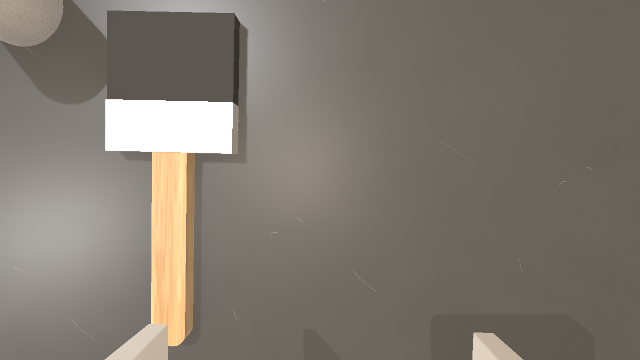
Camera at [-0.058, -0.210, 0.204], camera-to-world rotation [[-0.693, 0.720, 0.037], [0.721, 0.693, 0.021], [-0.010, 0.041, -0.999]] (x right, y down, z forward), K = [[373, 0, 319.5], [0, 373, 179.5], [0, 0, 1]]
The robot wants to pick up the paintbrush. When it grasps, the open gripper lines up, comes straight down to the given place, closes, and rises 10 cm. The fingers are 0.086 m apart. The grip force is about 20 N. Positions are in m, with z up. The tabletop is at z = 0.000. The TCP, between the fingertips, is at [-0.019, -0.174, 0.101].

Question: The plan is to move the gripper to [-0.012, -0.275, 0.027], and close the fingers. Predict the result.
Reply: The fingers miss it, and close on air.
